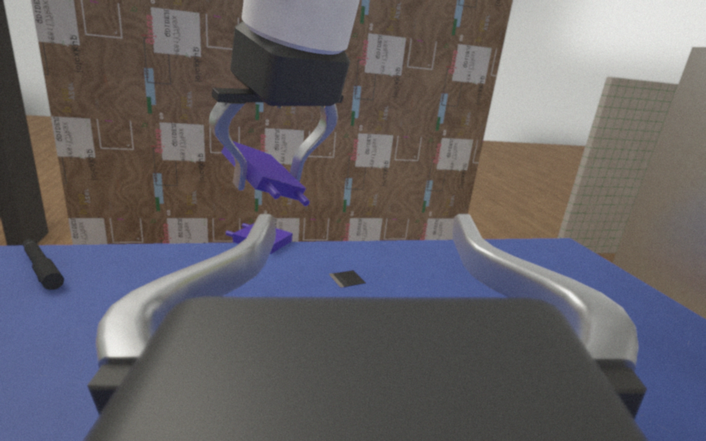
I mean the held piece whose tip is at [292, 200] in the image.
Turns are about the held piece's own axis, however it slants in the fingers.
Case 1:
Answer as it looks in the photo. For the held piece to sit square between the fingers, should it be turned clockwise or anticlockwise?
Anticlockwise
